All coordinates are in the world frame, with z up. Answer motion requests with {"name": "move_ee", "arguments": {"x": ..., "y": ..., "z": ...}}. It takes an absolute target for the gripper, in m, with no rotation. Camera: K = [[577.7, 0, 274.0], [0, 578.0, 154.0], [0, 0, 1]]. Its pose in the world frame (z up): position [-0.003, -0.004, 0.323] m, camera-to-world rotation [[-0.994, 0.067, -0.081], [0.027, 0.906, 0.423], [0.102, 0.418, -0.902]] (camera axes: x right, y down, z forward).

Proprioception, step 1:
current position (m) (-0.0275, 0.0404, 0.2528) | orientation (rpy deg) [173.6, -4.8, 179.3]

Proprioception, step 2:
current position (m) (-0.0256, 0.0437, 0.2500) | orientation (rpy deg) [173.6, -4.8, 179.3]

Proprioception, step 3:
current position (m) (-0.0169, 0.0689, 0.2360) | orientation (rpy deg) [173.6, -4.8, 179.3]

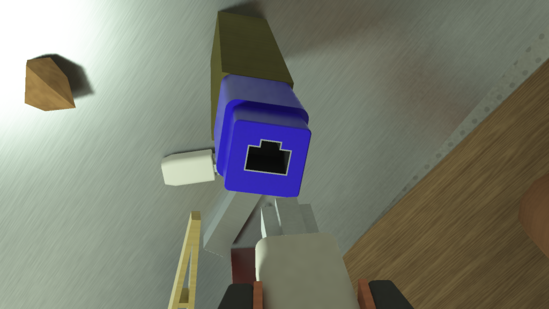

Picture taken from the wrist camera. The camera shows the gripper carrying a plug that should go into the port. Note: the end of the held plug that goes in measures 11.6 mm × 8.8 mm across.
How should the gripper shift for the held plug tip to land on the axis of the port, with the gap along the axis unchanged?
{"name": "move_ee", "arguments": {"x": -0.0166, "y": 0.0677, "z": 0.2359}}
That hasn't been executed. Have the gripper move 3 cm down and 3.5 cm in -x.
{"name": "move_ee", "arguments": {"x": -0.0519, "y": 0.0689, "z": 0.2060}}
